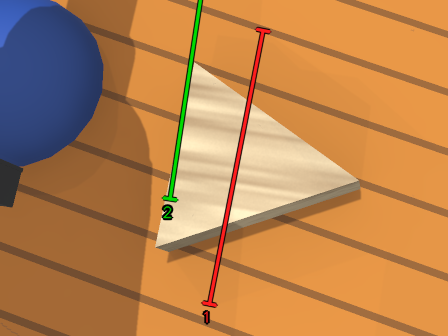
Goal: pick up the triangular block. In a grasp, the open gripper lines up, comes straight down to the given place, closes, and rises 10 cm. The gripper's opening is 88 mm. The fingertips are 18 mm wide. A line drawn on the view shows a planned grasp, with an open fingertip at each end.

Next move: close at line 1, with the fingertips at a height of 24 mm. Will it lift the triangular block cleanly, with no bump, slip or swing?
No.
